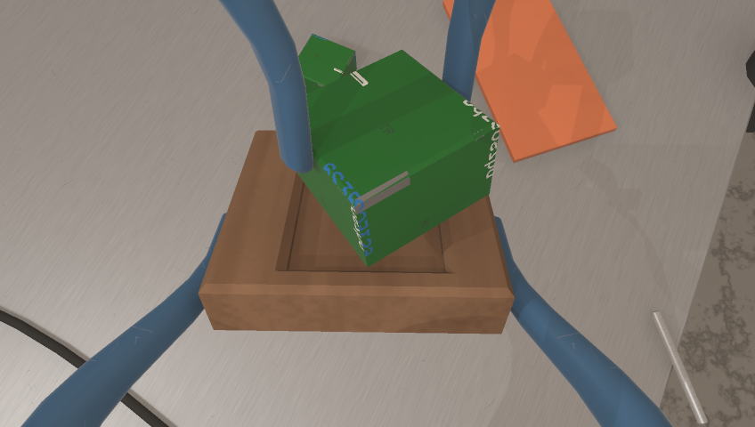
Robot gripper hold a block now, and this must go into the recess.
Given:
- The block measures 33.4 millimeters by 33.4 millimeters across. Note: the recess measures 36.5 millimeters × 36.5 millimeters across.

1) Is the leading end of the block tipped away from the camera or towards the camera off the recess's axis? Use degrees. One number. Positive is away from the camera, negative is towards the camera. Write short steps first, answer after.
If it were straight, the block would be seen about 50° from end-on
It's seen about 41° from end-on
Its rear end leans 50 - 41 = 9° towards the camera, so its leading end points away from the camera
Answer: +9
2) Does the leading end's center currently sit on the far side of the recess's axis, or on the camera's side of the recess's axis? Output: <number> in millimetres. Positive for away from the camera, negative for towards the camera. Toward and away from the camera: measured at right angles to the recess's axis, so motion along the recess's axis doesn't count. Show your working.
Leading end at (389, 185), recess at (367, 209)
Gap along the axis ≈ 7.8 mm
Pushed straight in, it lands at (388, 209)
Its miss has a component of 1.3 px away from the camera
Scale that way ≈ 2.69 px/mm
Offset = 1.3 / 2.69 = 0.5 mm
Answer: +0.5
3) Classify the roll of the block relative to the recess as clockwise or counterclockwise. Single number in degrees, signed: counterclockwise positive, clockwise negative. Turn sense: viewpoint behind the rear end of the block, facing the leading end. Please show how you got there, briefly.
Across its leading end, its midline runs from (333, 217) to (442, 156)
Matched to the recess, that would run from (325, 189) to (455, 181)
So it's rolled about 33° counterclockwise
Answer: +33
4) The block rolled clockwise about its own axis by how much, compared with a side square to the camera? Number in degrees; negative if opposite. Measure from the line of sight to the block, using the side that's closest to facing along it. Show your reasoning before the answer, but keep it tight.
Across its leading end, its midline runs from (333, 217) to (442, 156)
Square to the camera, that would run from (325, 193) to (455, 178)
So it's rolled about 29° counterclockwise
Answer: -29
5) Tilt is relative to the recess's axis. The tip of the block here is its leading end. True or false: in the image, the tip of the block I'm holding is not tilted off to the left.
True
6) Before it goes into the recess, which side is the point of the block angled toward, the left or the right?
It's angled toward the right.
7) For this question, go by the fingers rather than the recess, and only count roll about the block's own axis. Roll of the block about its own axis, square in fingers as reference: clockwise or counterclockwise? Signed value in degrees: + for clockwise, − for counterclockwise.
0
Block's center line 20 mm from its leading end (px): (382, 123)
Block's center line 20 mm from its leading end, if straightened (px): (392, 114)
